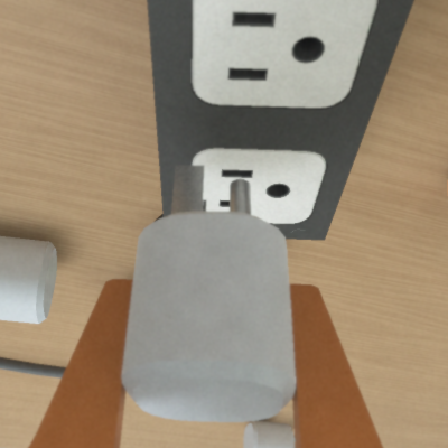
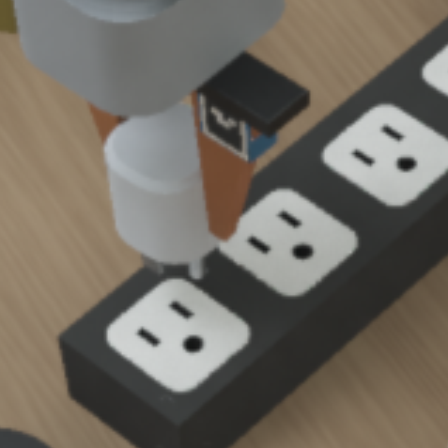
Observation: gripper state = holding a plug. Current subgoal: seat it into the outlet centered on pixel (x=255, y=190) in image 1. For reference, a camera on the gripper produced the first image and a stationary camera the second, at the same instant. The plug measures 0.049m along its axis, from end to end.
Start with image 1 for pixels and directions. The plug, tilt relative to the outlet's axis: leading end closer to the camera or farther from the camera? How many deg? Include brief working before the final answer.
If it were straight, the plug would be seen about 52° from end-on
It's seen about 52° from end-on
Its back end leans 52 - 52 = 0°
Answer: 0°

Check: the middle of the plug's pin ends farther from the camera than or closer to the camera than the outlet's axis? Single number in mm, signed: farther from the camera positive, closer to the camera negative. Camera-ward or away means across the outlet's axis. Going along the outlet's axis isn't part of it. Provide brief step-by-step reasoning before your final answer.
Image 1: leading end at [214, 184], outlet at [255, 190]
Image 2: leading end at [181, 263], outlet at [178, 333]
Let g be the gap along the axis, d the offset away from image 1's camera, and s the offset to the right in image 1
s ≈ -9.9 mm
In image 1 it looks -1.7 mm out along the axis: 0.79 g + 0.61 d + 0.03 s = -1.7
In image 2 it looks 19.0 mm out along the axis: 0.63 g - 0.54 d - 0.56 s = 19.0
Solving: g = 9.2 mm, d = -14.2 mm
Answer: -14.2
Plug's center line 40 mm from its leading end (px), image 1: [209, 353]
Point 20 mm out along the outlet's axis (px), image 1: [257, 256]
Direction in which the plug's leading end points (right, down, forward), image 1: [0.04, -0.82, 0.58]
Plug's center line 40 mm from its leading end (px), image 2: [169, 164]
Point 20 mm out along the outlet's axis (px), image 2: [172, 286]
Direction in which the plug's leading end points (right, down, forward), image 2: [0.03, 0.58, 0.81]
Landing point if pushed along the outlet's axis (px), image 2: [184, 284]
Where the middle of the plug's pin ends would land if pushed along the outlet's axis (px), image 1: [215, 153]
